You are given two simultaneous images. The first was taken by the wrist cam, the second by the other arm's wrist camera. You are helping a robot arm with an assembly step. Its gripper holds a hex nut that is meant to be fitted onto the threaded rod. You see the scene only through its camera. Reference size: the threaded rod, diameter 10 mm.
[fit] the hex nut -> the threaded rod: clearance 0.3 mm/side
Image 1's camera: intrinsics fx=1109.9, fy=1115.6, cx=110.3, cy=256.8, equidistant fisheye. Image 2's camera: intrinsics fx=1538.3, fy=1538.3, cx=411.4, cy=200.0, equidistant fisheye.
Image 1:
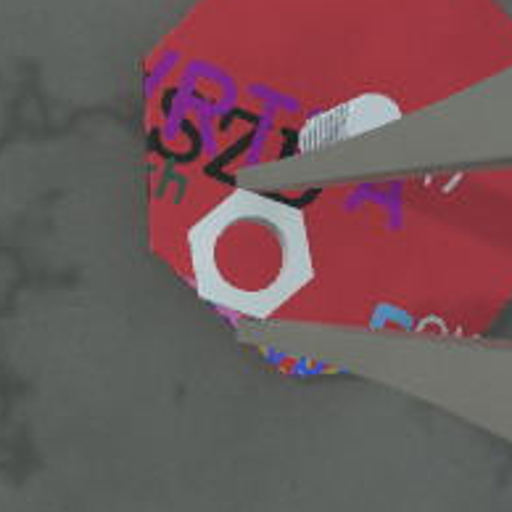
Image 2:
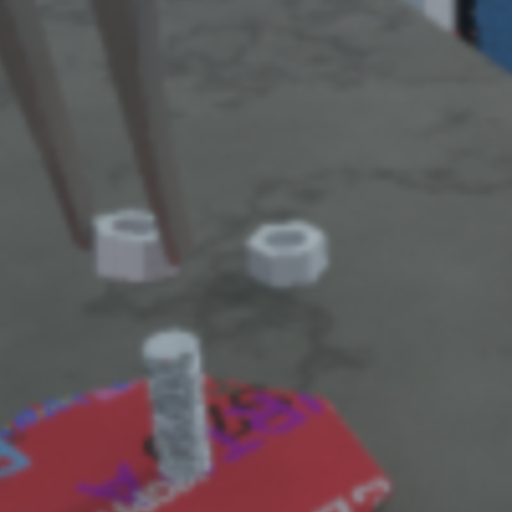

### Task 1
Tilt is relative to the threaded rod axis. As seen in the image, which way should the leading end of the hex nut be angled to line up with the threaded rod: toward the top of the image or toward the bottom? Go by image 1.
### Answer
top
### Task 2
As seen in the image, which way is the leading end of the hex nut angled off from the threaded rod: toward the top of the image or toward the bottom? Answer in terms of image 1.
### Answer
bottom
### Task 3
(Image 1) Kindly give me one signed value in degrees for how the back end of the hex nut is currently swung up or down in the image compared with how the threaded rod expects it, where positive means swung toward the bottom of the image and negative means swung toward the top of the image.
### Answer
-5.6°
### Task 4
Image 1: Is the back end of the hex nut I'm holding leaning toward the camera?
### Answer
Yes.
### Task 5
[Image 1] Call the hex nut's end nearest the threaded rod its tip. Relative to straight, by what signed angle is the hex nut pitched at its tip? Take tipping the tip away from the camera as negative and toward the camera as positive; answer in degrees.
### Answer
-8.8°
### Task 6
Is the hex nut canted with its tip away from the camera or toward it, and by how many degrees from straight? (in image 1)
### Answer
Tip away from the camera, 8.8°
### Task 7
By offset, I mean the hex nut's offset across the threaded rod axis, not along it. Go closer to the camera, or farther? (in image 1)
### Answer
Farther.
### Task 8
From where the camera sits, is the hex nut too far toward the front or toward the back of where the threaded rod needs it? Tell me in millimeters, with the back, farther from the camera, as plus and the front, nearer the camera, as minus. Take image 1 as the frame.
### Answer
-24.6 mm
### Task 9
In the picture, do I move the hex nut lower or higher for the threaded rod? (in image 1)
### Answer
Move it higher in the picture.
